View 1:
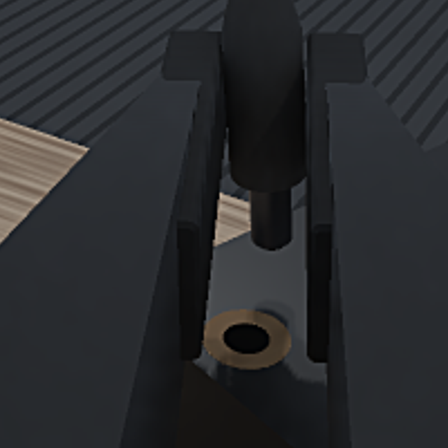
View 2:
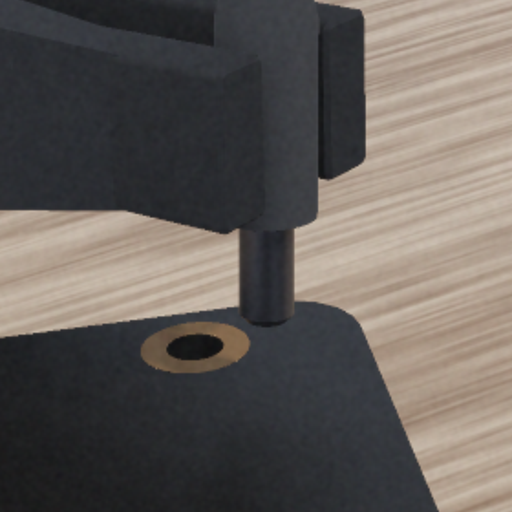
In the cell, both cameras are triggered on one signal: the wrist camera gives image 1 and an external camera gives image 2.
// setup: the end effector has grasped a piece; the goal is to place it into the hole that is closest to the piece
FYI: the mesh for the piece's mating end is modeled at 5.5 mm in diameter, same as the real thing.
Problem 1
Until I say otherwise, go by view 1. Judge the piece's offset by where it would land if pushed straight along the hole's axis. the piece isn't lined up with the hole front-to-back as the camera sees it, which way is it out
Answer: back, away from the camera
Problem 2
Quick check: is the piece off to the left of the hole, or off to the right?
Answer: It's off to the right.
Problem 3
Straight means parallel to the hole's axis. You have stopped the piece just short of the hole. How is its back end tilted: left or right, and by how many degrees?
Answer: Left, 7°
